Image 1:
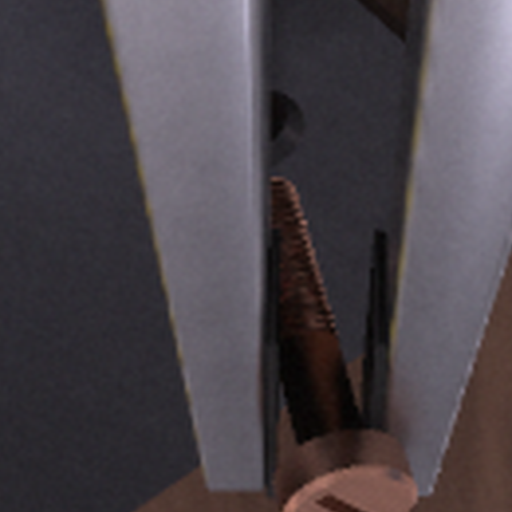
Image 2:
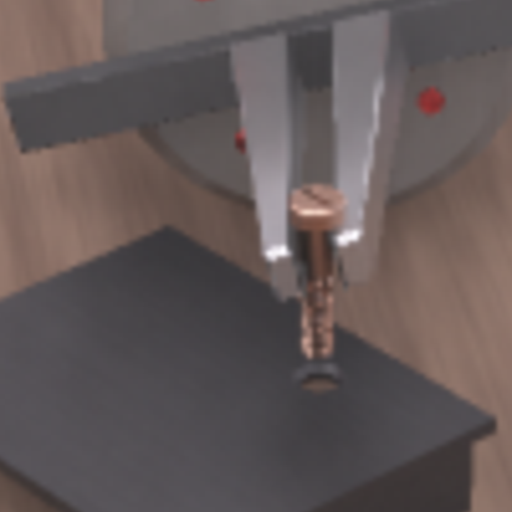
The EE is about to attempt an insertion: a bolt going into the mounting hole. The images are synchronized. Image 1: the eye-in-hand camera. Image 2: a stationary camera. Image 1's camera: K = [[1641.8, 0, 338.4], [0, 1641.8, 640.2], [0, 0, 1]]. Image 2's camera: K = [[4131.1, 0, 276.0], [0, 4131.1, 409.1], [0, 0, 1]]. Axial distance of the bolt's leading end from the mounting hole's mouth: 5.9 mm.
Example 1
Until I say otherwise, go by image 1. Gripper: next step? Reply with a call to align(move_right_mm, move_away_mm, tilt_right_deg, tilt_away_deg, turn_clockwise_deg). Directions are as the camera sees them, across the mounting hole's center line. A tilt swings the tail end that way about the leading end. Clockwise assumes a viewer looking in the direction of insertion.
align(0.2, -1.0, 0, 0, 0)
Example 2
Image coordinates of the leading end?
(265, 198)
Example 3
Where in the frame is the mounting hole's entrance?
(249, 132)
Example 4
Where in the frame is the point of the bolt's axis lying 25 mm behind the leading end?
(337, 463)
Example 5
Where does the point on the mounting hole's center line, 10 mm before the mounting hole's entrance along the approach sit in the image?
(276, 228)
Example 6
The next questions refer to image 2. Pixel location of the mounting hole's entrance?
(319, 376)
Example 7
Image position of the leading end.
(319, 350)
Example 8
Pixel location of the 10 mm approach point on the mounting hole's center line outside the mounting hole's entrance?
(318, 326)
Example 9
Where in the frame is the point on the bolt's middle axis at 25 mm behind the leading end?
(317, 220)
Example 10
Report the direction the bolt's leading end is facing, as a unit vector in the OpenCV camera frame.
[0.02, 0.84, 0.54]
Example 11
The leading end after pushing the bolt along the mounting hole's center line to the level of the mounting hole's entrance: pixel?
(319, 380)
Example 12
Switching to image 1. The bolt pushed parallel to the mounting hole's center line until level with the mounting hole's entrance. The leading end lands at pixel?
(250, 143)
